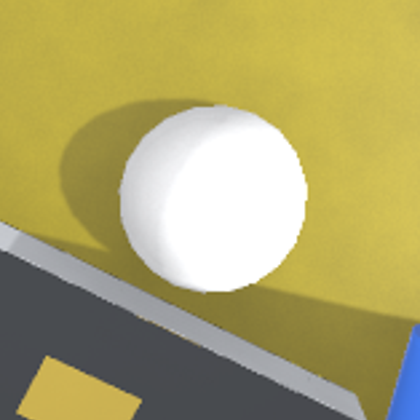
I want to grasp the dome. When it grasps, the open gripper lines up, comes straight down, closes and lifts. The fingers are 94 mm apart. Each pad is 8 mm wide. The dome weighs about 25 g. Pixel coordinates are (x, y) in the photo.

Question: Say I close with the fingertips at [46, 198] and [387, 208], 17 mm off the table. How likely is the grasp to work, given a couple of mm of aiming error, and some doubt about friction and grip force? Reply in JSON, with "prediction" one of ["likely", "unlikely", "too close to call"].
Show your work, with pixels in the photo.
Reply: Way in: clear.
The fingers overlap it by 10 mm from their tips.
They meet a corner or a slope.
That's too steep for friction to hold.
Answer: {"prediction": "unlikely"}
